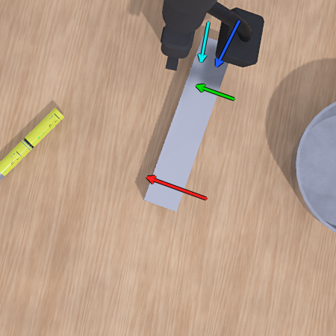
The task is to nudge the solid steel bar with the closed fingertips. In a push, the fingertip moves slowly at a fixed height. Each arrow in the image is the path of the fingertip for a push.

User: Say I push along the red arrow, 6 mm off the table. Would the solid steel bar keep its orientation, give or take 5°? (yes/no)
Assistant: no
